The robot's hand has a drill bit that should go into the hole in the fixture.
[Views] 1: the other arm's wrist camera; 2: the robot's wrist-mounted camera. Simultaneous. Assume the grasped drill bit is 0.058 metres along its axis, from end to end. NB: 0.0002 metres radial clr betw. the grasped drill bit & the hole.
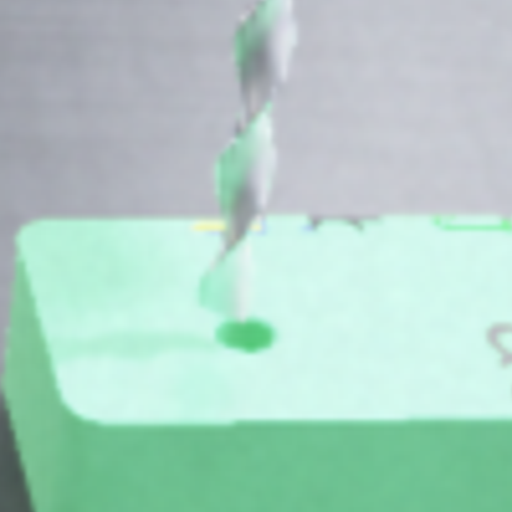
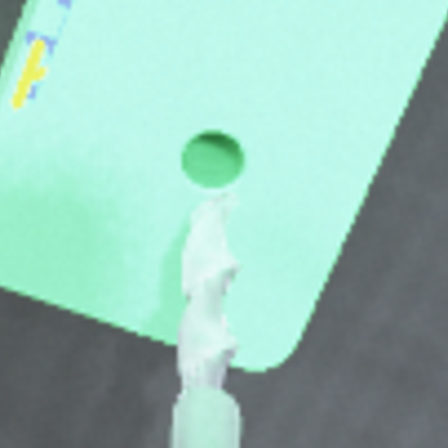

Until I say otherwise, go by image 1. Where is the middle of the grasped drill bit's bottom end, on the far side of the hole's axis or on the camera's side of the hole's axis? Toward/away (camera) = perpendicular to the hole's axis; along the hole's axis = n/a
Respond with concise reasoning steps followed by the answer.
Image 1: leading end at [222, 308], hole at [244, 332]
Image 2: leading end at [213, 210], hole at [212, 162]
Let g be the gap along the axis, d the offset away from image 1's camera, and s the offset to the right in image 1
s ≈ -2.2 mm
In image 1 it looks 1.8 mm out along the axis: 0.84 g + 0.55 d = 1.8
In image 2 it looks 4.1 mm out along the axis: 0.44 g - 0.53 d - 0.73 s = 4.1
Solving: g = 3.4 mm, d = -1.9 mm
Answer: Camera's side

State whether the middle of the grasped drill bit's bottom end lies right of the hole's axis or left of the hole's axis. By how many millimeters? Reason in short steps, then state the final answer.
Leading end at [222, 308], hole at [244, 332]
Gap along the axis ≈ 3.4 mm
Pushed straight in, it lands at [217, 340]
Its miss has a component of 25.6 px left
Scale that way ≈ 11.42 px/mm
Offset = 25.6 / 11.42 = 2.2 mm
Answer: Left, 2.2 mm

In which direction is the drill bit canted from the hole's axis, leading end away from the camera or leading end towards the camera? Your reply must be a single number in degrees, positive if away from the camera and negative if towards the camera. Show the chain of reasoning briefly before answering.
If it were straight, the drill bit would be seen about 57° from end-on
It's seen about 57° from end-on
Its back end leans 57 - 57 = 0°
Answer: 0

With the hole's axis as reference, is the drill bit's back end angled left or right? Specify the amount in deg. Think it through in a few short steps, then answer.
Leading end at [222, 308]
20 mm back along its center line: [253, 109]
If it were straight, that would be at [253, 109]
The difference has a component of 0.0 px right
At about 11.99 px/mm, that's 0.0 / 11.99 = 0.0 mm
Its back end leans asin(0.0 / 20) = 0° that way
Answer: 0 degrees

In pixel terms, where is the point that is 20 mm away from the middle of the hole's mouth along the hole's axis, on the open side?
[275, 137]

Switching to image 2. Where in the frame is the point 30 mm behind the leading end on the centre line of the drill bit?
[207, 398]

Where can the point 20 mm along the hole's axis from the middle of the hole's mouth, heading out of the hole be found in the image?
[209, 275]

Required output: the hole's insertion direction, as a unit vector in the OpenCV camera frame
[0.01, -0.43, 0.90]

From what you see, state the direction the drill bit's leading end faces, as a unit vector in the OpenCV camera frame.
[0.01, -0.43, 0.90]

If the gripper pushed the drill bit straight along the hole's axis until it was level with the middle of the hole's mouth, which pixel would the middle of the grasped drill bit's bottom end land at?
[213, 192]

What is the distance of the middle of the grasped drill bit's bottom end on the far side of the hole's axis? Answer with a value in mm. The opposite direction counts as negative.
2.9

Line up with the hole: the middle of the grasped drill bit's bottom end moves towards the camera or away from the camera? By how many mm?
Towards, 2.9 mm
